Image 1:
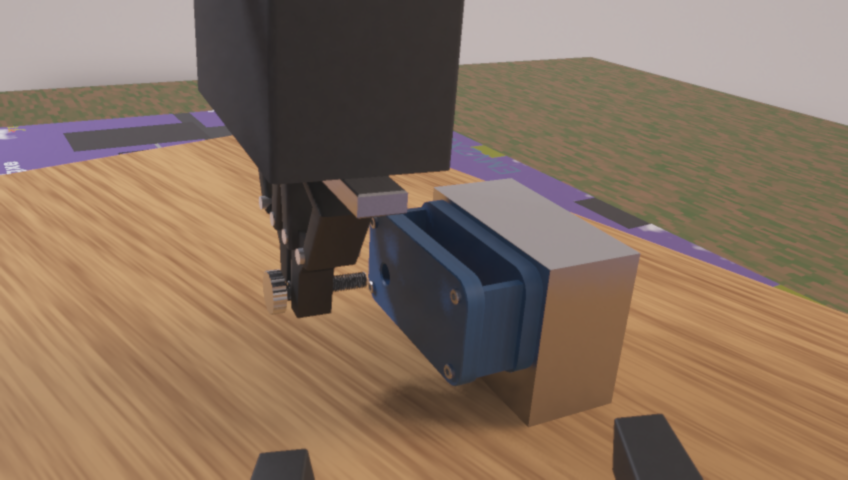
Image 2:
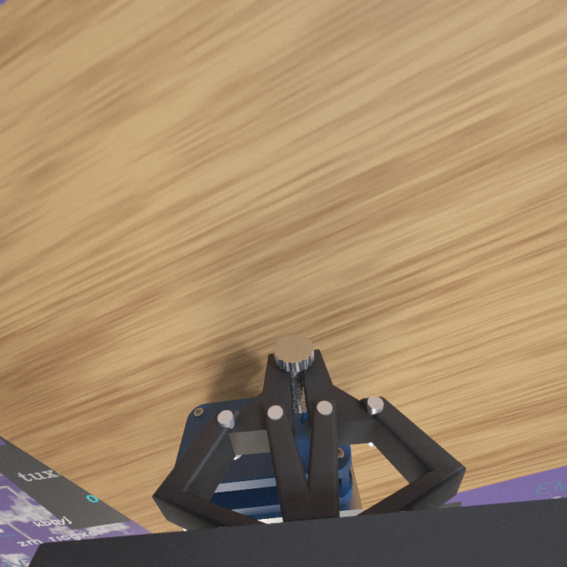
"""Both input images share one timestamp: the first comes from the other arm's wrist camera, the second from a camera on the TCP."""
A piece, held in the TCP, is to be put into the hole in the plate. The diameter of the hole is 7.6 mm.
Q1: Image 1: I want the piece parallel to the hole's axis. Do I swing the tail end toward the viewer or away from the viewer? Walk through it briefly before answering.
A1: If it were straight, the piece would be seen about 69° from end-on
It's seen about 71° from end-on
Its tail end leans 71 - 69 = 2° away from the viewer, so its tip points toward the viewer
Answer: toward
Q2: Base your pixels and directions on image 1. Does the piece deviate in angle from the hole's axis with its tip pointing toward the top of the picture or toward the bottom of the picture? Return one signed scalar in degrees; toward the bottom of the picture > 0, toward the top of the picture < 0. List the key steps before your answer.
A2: Tip at (364, 279)
30 mm back along its center line: (277, 291)
If it were straight, that would be at (279, 294)
The difference has a component of 2.8 px toward the top of the picture
At about 3.09 px/mm, that's 2.8 / 3.09 = 0.9 mm
Its tail end leans asin(0.9 / 30) = 2° that way, so its tip points toward the bottom of the picture
Answer: +2
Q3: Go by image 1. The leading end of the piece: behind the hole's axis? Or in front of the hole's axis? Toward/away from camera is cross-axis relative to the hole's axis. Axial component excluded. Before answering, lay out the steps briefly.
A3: Image 1: tip at (364, 279), hole at (384, 274)
Image 2: tip at (299, 408), hole at (308, 419)
Let g be the gap along the axis, d the offset away from image 1's camera, and s the offset downward in image 1
s ≈ 0.7 mm
In image 1 it looks 7.1 mm out along the axis: 0.92 g + 0.38 d = 7.1
In image 2 it looks -3.0 mm across the axis (right is positive): 0.88 d - 0.47 s = -3.0
Solving: g = 9.0 mm, d = -3.0 mm
Answer: in front
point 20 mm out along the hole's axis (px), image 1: (330, 283)
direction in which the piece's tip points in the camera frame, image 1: [0.91, -0.11, 0.41]
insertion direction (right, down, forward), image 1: [0.89, -0.14, 0.44]
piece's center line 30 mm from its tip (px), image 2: (294, 354)
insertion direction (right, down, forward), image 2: [0.14, 0.86, 0.49]
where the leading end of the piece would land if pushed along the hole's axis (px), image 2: (302, 421)
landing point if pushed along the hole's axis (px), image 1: (388, 275)
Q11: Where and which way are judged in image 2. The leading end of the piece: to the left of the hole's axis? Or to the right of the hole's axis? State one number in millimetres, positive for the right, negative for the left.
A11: -3.0
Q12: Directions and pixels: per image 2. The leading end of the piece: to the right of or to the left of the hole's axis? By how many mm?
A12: left, 3.0 mm
